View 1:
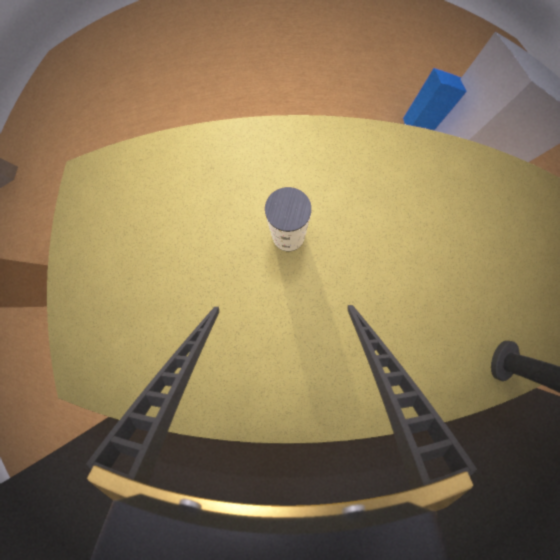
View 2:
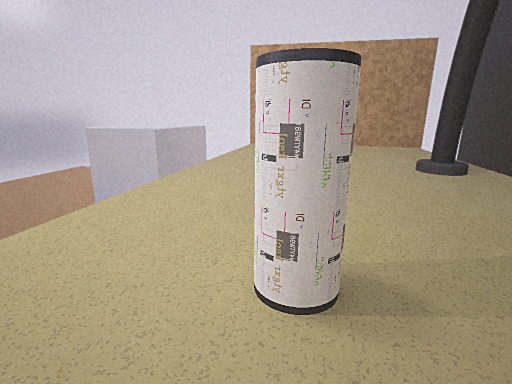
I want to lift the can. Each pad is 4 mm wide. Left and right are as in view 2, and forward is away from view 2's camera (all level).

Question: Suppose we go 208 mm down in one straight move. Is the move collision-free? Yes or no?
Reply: Yes
